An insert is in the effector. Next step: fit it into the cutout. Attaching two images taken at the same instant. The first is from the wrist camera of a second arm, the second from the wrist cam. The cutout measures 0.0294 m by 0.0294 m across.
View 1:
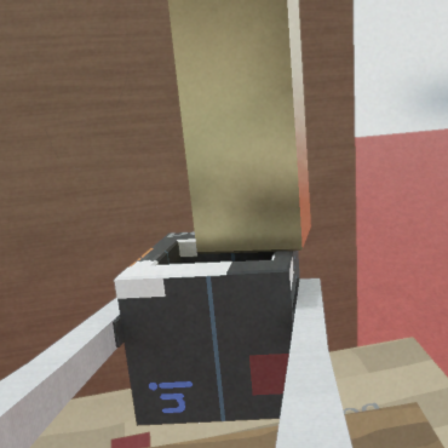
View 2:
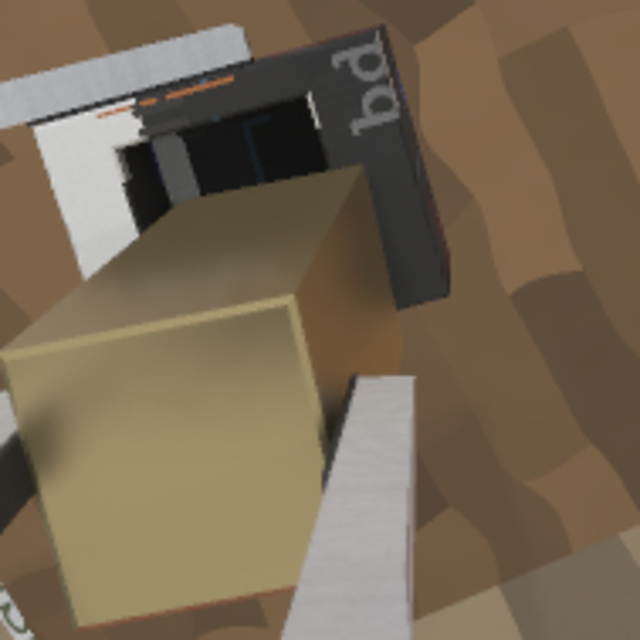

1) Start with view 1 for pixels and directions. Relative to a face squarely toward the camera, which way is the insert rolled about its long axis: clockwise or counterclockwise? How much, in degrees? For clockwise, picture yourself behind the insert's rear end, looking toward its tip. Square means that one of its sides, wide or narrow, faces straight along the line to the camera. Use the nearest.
clockwise, 10 degrees

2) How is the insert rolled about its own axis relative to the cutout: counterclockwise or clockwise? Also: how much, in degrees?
clockwise, 4 degrees

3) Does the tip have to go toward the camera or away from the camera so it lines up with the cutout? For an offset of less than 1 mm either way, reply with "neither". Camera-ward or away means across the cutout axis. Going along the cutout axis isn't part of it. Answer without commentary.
toward

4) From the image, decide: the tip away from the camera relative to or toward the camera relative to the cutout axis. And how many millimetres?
away, 4.1 mm

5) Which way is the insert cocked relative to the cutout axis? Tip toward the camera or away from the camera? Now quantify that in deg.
away, 1 degree

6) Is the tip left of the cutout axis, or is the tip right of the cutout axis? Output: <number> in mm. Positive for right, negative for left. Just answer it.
10.3

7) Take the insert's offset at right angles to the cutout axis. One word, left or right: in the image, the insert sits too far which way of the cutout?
right

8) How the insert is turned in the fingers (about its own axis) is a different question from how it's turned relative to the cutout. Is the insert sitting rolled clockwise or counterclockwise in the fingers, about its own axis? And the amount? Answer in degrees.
counterclockwise, 9 degrees
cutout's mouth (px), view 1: [220, 249]
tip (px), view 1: [258, 240]
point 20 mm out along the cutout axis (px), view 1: [213, 174]
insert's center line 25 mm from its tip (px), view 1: [250, 149]
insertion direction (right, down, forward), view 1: [0.04, 0.96, 0.29]
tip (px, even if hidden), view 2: [294, 271]
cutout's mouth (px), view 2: [240, 218]
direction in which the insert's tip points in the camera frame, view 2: [-0.01, -0.25, 0.97]
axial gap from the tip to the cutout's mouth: 0.6 mm
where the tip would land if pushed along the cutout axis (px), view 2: [294, 271]
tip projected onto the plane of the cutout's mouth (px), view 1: [258, 243]
